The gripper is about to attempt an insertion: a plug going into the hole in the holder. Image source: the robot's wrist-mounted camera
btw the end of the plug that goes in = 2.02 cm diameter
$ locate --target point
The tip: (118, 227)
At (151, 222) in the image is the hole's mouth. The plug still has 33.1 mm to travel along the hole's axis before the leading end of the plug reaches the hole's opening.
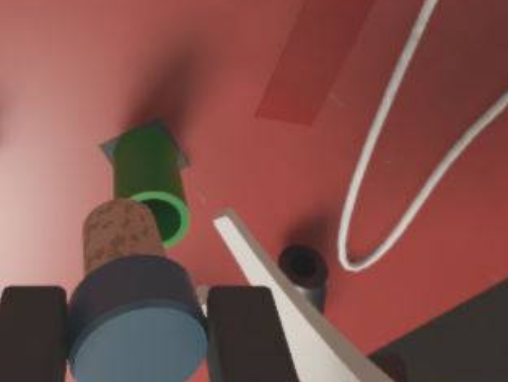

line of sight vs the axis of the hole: 45 deg
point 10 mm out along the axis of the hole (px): (154, 245)
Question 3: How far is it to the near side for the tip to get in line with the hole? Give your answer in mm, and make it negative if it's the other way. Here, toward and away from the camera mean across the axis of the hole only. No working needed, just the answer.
-32.4
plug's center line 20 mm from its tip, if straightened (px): (120, 299)
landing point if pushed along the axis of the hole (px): (116, 147)
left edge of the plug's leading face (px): (82, 234)
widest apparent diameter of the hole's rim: 60 px
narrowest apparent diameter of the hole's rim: 46 px
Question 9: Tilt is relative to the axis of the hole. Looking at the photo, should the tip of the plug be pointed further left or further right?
It should be pointed further right.
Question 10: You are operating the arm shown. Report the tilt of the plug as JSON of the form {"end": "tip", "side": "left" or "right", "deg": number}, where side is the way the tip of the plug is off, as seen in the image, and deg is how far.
{"end": "tip", "side": "left", "deg": 7}
